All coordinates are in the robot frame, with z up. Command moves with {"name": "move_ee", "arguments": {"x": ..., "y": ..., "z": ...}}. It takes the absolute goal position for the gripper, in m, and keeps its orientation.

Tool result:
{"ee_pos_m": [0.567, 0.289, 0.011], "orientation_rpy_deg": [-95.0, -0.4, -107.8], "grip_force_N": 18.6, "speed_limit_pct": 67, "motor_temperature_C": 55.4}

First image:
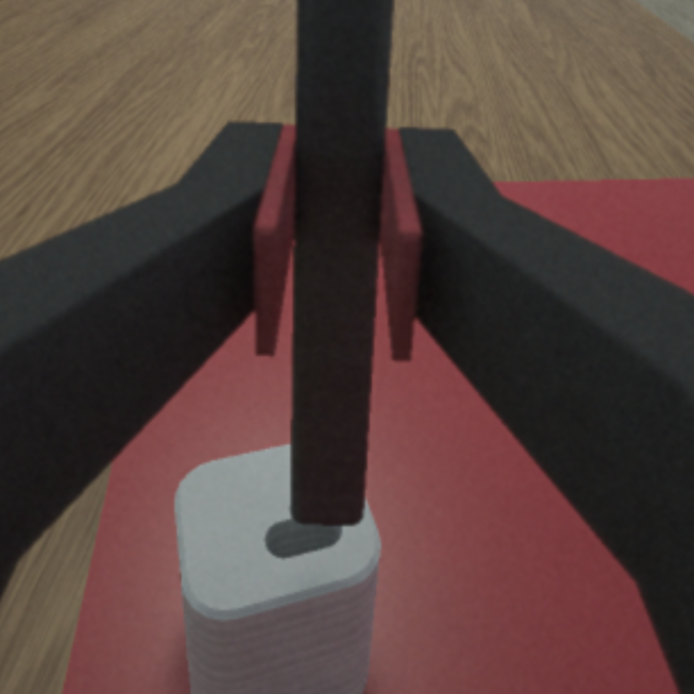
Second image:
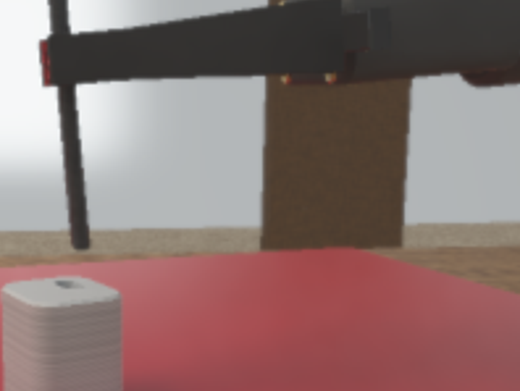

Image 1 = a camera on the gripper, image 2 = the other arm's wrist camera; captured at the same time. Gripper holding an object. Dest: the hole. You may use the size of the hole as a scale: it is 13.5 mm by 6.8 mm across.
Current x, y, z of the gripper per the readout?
[0.567, 0.289, 0.011]
